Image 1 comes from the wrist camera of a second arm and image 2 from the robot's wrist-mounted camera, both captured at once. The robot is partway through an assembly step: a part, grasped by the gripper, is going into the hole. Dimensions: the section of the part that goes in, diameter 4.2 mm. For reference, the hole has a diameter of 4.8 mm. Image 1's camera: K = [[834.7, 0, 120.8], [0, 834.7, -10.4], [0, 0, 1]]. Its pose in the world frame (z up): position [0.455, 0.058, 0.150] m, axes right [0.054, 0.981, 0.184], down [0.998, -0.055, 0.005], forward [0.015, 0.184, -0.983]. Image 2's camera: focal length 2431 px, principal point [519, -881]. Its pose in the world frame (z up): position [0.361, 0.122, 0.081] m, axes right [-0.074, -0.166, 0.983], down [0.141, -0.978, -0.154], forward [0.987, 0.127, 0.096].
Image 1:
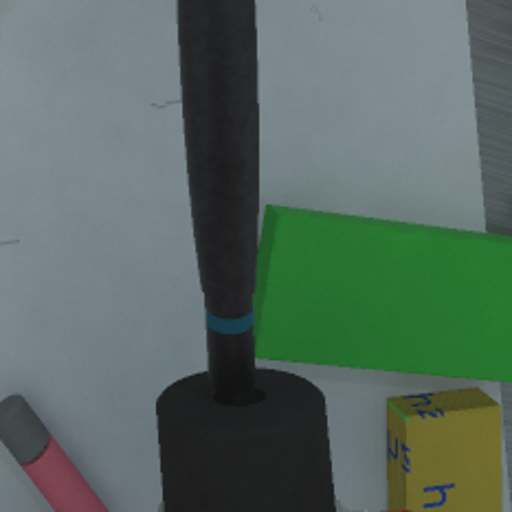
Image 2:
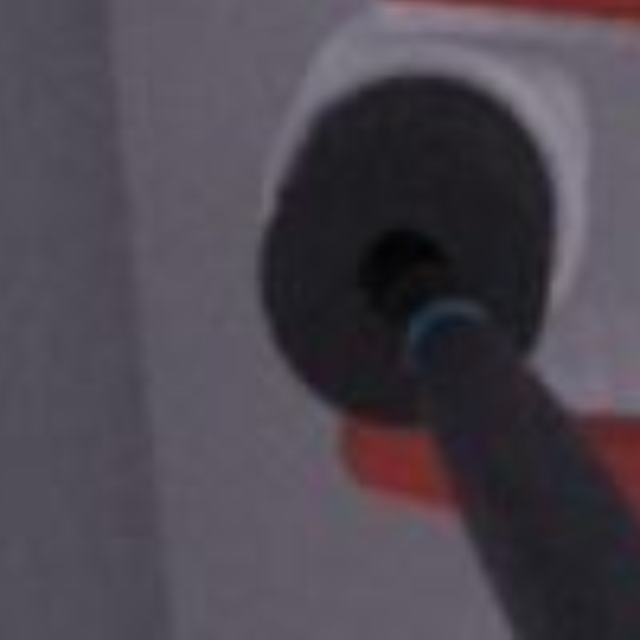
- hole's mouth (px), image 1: [239, 395]
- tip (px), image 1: [232, 379]
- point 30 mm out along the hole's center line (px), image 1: [210, 61]
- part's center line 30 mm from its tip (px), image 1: [218, 52]
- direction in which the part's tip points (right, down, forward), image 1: [0.06, 0.98, 0.18]
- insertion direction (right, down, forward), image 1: [0.08, 0.99, -0.10]
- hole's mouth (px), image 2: [404, 277]
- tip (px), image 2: [424, 303]
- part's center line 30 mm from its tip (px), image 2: [577, 571]
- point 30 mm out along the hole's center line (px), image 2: [332, 547]
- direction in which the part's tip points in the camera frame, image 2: [-0.24, 0.12, 0.96]
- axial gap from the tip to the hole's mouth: 1.8 mm
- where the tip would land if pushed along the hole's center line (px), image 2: [427, 291]
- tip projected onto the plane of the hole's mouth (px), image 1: [234, 401]

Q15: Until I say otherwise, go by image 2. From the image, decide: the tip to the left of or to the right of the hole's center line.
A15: right

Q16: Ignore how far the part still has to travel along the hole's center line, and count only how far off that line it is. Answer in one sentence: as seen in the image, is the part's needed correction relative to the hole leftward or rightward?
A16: Its needed correction is leftward.

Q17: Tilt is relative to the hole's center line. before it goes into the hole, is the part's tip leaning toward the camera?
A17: no

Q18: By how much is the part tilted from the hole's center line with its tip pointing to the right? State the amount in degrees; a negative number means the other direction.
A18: -16

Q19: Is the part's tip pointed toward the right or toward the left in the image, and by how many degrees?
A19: Toward the left, 16°

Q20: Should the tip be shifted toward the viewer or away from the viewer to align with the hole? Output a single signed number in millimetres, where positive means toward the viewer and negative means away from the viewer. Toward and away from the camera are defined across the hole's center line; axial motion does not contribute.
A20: +0.3

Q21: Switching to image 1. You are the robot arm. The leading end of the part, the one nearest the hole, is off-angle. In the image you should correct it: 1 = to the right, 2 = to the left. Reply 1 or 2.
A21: 1
